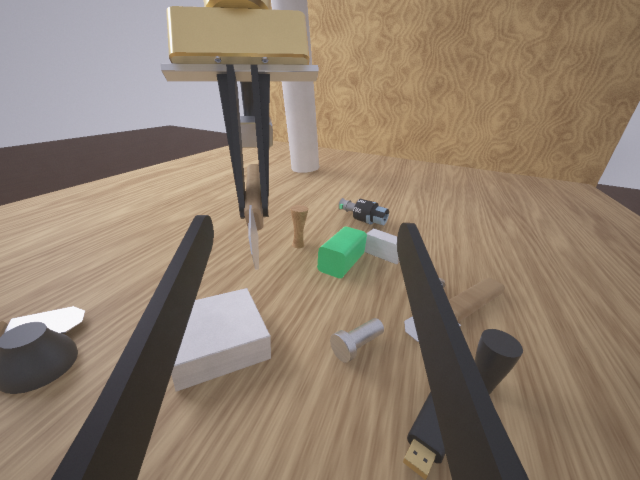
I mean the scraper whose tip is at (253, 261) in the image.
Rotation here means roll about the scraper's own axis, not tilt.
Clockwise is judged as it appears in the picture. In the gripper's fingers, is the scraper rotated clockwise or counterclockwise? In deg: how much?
Counterclockwise, 4.9 degrees
